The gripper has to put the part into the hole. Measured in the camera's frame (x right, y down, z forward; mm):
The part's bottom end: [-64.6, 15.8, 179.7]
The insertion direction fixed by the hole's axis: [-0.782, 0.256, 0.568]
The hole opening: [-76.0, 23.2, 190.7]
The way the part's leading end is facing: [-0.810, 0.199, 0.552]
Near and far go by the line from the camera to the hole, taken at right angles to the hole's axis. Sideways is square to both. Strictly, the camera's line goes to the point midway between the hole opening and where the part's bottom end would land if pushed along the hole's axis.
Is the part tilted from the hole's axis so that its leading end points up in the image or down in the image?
up
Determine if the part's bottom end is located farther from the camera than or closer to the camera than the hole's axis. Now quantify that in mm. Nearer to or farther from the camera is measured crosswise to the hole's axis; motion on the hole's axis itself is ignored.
1.5 mm closer
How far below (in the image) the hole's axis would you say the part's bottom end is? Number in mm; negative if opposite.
-3.6
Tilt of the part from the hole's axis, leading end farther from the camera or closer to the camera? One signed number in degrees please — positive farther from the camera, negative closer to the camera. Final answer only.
-1
